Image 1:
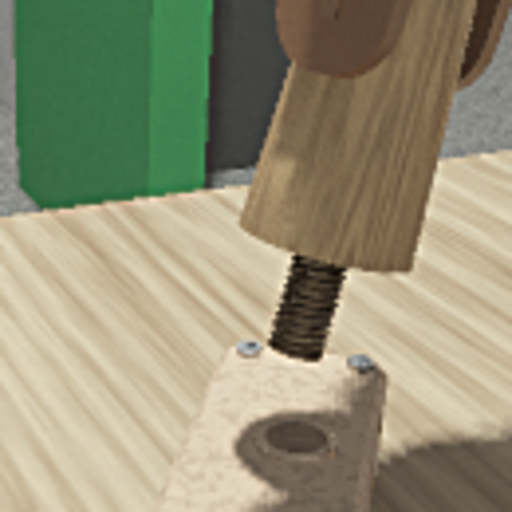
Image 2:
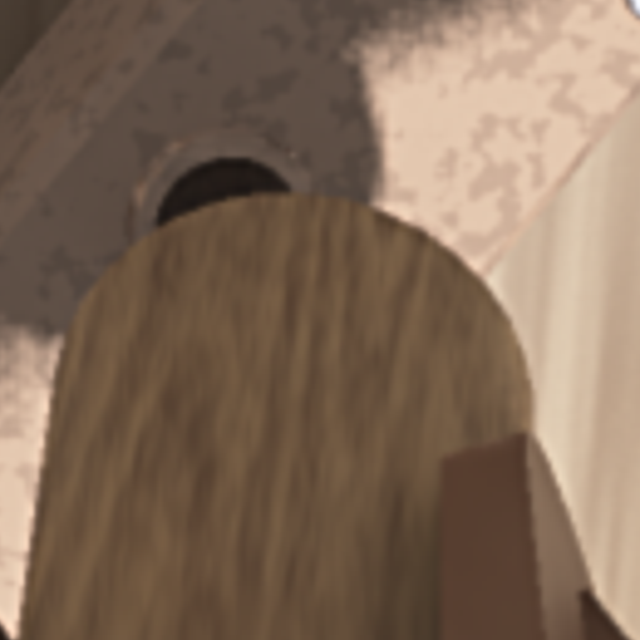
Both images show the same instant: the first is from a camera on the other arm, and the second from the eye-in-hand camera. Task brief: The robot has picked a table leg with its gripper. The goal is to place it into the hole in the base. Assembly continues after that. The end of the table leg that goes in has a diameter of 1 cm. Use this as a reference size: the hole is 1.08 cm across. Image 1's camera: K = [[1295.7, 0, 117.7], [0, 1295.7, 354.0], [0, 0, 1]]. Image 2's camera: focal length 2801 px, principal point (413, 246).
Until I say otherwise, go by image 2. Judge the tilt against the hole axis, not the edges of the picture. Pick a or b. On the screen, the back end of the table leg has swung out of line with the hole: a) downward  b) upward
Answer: a
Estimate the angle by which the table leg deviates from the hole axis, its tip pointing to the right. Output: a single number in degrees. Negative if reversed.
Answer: 15
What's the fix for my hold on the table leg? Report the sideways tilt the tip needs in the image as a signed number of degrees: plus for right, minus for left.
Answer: -15°
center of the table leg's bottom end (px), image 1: (294, 352)
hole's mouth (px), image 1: (295, 437)
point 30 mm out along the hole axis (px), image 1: (309, 278)
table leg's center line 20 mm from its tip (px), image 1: (327, 237)
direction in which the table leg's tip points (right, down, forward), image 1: [-0.23, 0.93, 0.29]
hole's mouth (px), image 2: (228, 229)
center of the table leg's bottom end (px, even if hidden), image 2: (304, 303)
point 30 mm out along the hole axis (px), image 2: (328, 369)
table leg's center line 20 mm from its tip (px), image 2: (291, 430)
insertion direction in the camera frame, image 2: [-0.27, -0.29, 0.92]
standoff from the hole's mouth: 0.0167 m
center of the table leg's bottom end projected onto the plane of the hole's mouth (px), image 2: (250, 230)
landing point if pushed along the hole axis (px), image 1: (286, 438)
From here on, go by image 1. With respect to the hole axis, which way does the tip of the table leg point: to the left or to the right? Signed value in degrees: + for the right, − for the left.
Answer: -11
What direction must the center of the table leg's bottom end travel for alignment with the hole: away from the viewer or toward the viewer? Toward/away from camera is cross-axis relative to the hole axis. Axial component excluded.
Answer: away
